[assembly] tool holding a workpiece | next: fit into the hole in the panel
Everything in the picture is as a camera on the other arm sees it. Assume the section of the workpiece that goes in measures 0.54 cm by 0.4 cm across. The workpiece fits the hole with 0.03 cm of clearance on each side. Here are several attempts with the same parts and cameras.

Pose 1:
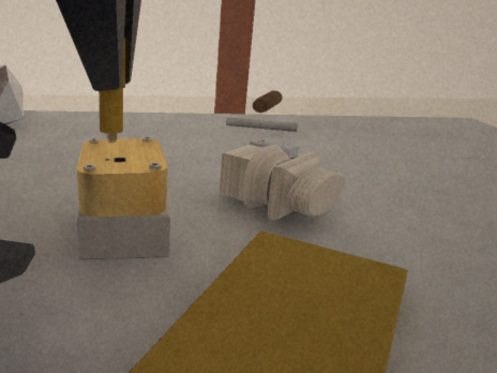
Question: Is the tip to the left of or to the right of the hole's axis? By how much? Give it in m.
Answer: left, 0.0033 m
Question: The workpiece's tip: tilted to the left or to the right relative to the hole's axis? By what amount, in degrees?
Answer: left, 1 degree

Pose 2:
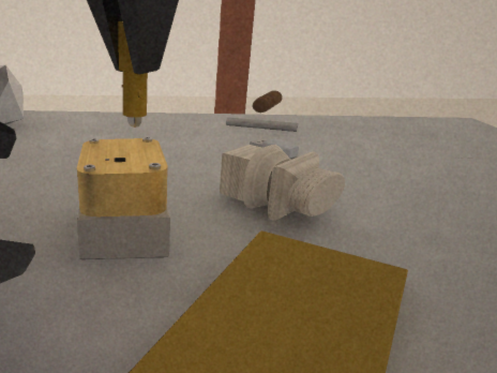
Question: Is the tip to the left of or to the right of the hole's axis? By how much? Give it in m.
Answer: right, 0.0065 m
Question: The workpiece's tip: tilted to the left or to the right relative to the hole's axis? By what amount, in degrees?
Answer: left, 1 degree

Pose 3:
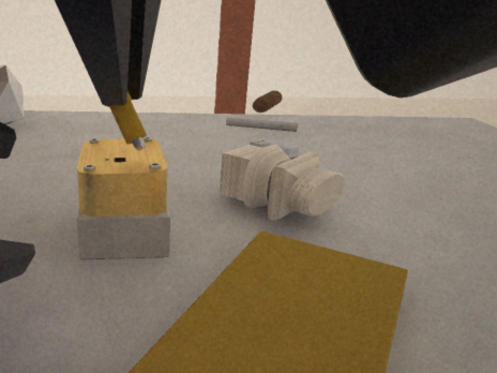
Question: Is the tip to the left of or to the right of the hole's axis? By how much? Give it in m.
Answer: right, 0.0094 m
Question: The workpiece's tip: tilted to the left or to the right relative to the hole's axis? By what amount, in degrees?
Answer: right, 24 degrees

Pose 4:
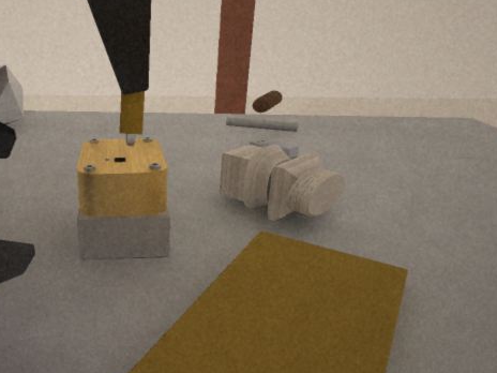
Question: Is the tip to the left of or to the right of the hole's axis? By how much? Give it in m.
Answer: right, 0.0045 m
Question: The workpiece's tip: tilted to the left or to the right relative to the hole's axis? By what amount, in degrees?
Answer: left, 4 degrees

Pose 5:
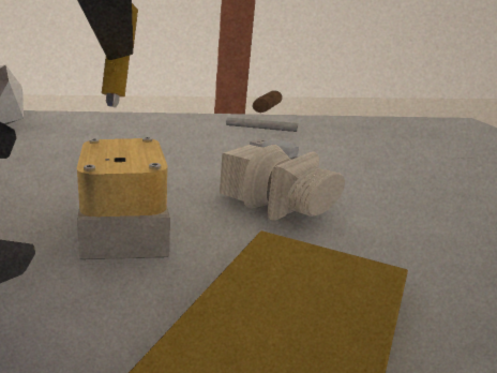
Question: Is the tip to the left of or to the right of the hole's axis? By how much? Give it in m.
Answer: left, 0.0028 m
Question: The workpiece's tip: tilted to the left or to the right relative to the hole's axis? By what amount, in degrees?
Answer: left, 9 degrees

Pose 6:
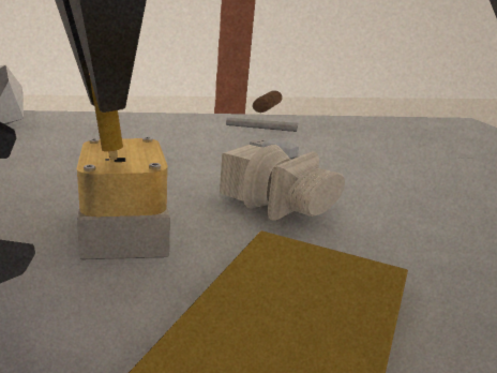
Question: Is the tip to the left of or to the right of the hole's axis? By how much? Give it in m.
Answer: left, 0.0025 m
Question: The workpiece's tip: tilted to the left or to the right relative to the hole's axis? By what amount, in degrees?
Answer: right, 7 degrees
